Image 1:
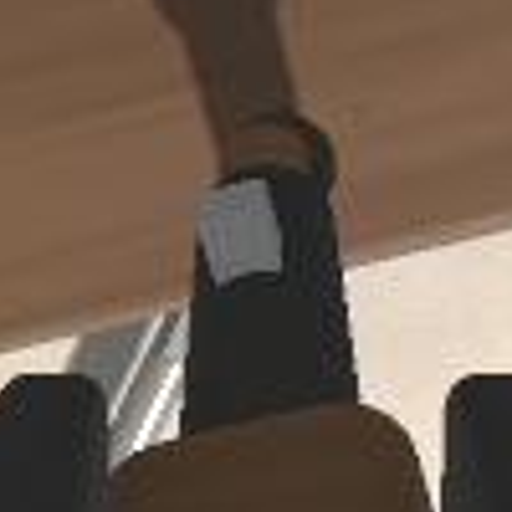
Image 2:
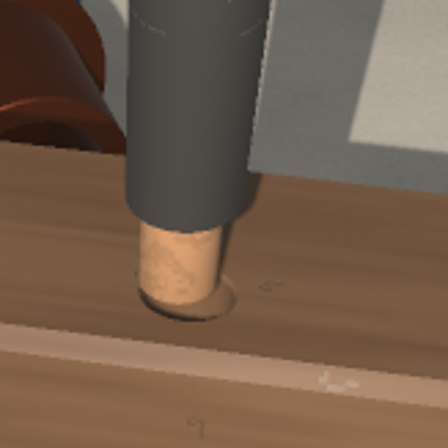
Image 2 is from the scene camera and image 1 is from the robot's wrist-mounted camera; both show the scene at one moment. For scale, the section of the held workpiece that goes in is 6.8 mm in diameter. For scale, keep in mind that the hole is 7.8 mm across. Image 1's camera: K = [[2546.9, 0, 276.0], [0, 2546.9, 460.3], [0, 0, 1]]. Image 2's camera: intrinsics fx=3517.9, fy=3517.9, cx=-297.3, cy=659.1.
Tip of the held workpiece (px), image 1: (265, 163)
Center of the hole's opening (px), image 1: (281, 164)
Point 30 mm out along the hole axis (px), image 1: (282, 348)
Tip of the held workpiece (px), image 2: (177, 278)
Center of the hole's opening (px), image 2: (188, 292)
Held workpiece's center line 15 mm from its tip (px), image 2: (188, 136)
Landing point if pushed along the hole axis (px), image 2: (176, 286)
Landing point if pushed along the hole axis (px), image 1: (265, 159)
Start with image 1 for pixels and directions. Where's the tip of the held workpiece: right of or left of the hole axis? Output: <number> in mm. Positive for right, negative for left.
-1.2
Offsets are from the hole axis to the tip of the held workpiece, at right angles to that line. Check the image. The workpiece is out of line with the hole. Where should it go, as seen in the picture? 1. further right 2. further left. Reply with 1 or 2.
1
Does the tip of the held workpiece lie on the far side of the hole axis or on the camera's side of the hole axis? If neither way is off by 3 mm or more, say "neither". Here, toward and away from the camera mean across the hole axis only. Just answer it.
neither
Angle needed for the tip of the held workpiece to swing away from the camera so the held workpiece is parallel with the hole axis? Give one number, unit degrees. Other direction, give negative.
6
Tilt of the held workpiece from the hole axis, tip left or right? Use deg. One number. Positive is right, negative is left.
-1
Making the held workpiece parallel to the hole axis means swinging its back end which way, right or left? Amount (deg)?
1 deg left
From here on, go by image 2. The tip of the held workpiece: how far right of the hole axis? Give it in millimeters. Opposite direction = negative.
-1.0
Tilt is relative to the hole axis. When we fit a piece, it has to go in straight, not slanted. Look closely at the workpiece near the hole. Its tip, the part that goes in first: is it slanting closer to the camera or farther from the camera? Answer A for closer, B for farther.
B
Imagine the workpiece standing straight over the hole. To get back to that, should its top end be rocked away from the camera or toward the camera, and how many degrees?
Away from the camera, 6 degrees.
